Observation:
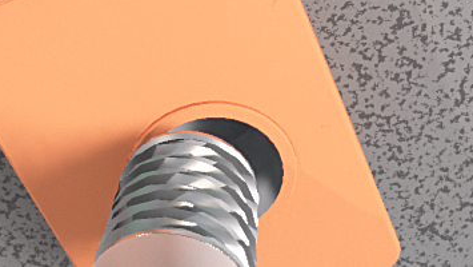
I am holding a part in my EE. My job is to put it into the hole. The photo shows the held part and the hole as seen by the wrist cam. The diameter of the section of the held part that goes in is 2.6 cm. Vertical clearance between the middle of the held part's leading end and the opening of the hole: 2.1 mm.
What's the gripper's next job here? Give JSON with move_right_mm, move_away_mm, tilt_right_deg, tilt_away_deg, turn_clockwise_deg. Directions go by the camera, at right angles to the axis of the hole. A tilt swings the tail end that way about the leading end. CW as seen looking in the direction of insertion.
{"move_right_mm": 4.2, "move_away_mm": 0.5, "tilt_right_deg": 9, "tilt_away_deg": 1, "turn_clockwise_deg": 0}
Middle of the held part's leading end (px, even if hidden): [190, 185]
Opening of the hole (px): [212, 177]
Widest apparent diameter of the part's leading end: 128 px
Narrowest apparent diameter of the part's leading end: 104 px
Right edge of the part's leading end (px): [254, 186]
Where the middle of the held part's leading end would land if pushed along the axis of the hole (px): [189, 178]
